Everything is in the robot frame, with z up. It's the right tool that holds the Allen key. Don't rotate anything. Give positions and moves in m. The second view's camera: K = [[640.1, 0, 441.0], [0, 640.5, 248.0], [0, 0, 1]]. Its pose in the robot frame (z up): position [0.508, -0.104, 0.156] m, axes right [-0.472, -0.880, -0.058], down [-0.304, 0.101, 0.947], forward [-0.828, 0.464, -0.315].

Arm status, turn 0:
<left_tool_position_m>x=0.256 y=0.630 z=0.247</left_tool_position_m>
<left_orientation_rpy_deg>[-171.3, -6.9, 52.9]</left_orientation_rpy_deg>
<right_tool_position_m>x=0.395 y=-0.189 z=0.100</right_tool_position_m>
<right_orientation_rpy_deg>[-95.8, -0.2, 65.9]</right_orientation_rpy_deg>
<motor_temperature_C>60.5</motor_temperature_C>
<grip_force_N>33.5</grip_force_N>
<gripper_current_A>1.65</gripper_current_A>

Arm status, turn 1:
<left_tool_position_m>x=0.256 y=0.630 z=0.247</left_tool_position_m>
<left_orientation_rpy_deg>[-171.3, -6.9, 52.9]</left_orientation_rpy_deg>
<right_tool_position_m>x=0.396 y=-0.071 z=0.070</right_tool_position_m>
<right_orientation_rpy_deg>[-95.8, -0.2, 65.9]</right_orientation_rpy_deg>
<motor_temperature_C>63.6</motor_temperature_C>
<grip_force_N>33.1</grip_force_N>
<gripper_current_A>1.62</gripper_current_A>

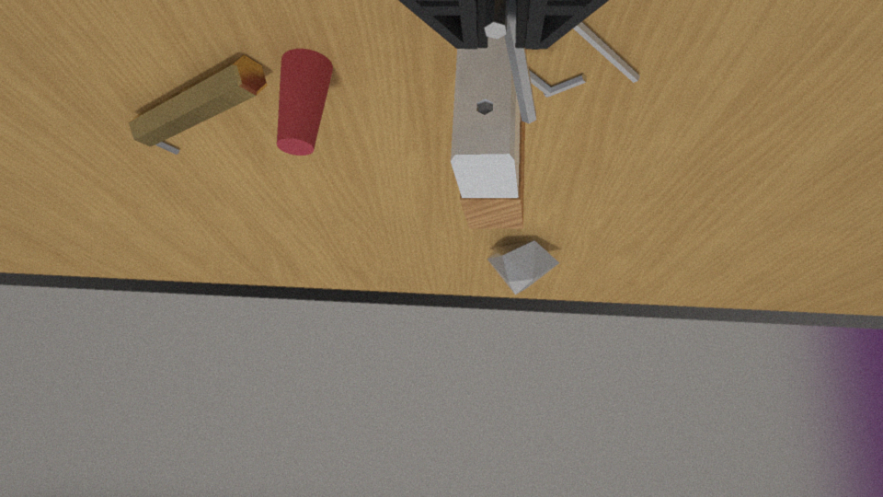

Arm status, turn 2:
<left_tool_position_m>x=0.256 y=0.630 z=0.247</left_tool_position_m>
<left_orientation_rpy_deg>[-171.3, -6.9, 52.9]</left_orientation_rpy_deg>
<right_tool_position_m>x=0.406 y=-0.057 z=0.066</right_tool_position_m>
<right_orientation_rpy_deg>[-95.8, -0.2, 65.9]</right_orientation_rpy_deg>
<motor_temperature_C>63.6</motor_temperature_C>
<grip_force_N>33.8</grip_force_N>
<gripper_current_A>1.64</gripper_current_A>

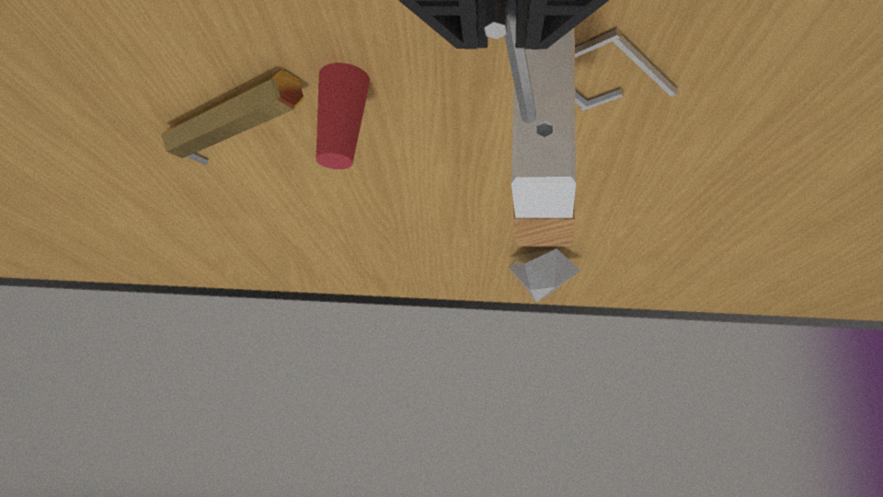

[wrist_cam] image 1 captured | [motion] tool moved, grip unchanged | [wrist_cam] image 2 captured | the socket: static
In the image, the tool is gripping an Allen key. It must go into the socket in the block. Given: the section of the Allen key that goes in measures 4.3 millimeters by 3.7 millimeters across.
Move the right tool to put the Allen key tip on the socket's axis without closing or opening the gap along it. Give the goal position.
x=0.405 y=-0.061 z=0.066

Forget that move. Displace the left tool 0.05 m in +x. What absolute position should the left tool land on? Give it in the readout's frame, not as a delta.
x=0.306 y=0.630 z=0.247
